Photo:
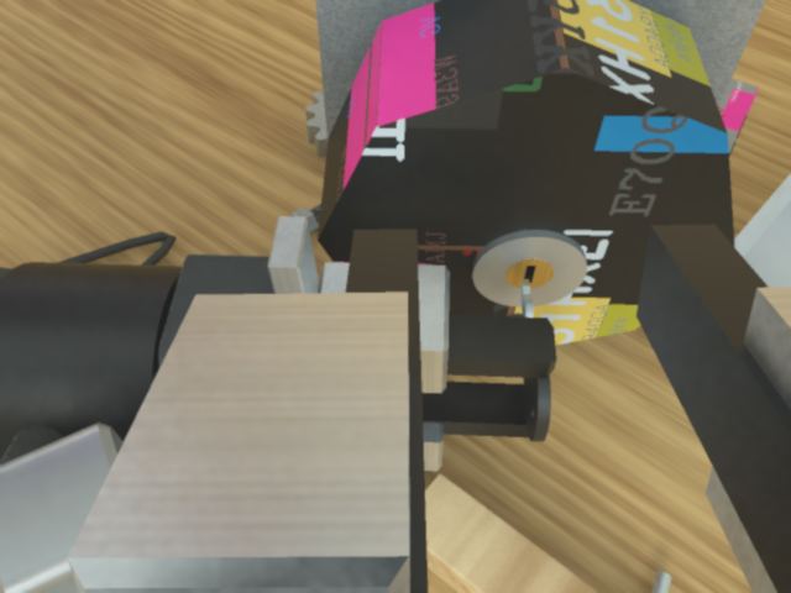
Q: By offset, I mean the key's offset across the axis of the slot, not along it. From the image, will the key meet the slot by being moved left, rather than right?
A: No
